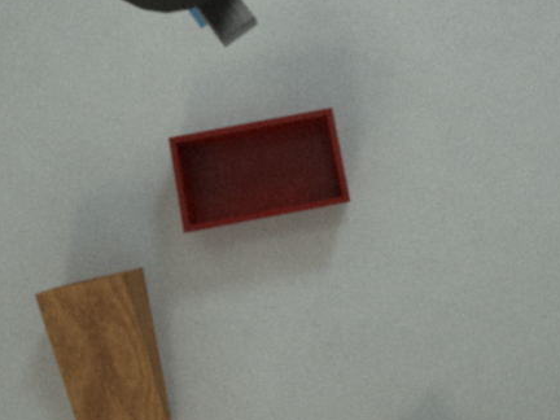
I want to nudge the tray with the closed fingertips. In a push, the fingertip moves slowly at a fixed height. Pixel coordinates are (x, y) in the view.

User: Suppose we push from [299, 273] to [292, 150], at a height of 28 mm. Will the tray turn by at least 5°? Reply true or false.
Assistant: true
